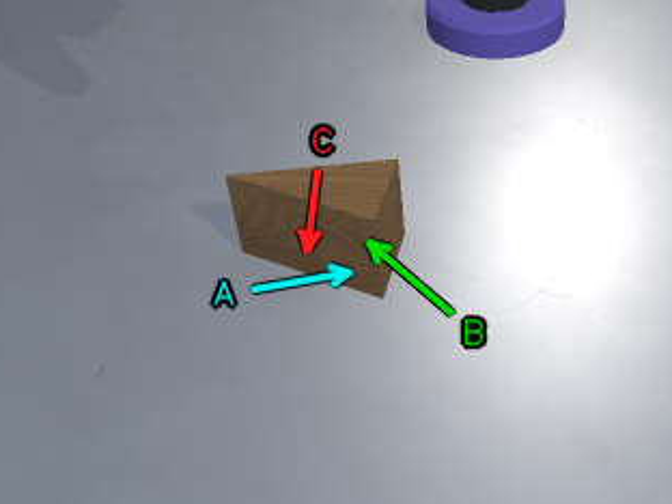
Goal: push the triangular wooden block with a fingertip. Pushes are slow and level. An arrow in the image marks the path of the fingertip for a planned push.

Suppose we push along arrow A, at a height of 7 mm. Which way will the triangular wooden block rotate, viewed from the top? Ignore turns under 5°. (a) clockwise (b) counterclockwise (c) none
b
